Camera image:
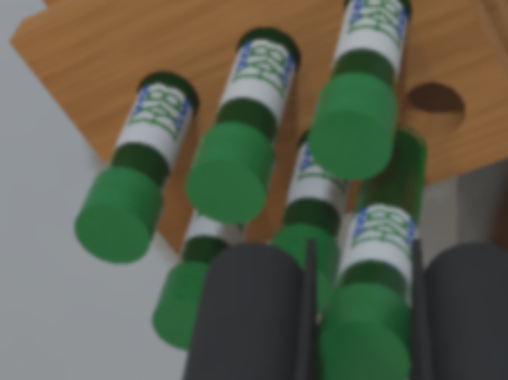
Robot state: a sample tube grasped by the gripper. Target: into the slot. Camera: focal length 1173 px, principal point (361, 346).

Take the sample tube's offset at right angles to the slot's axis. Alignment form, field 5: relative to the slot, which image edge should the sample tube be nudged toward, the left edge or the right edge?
Right edge
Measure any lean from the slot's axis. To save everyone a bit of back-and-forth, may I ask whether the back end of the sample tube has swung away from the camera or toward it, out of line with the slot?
Toward
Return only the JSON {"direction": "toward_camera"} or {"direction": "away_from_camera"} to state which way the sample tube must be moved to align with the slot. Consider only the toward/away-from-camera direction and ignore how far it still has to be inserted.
{"direction": "toward_camera"}
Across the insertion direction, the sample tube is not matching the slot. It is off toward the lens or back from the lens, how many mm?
Back from the lens, 2 mm.
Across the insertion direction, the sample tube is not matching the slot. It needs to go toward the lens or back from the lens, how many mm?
Toward the lens, 2 mm.
